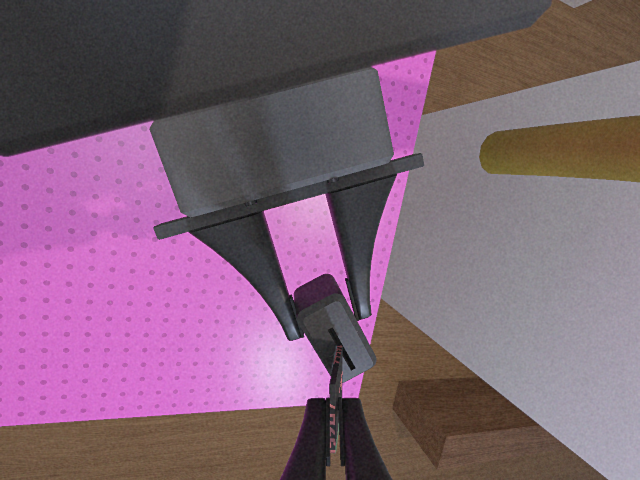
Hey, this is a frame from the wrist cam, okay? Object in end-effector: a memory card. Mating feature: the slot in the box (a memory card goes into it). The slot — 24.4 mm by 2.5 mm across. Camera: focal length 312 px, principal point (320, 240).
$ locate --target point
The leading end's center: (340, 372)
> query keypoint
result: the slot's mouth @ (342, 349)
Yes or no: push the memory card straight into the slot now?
No. Swing the memory card's back end 12° right and 16° farther from the camera, pivoting on its leading end. Turn it 26° counterclockwise, as seen from its back end. Move the memory card 4.0 mm right and 7.2 mm closer to the camera. Then push it straight in.
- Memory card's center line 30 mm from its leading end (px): (333, 415)
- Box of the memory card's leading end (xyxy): [337, 345, 342, 399]
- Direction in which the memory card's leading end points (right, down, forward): [0.14, -0.07, 0.99]
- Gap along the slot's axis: 4.6 mm
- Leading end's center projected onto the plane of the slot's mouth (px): (337, 365)
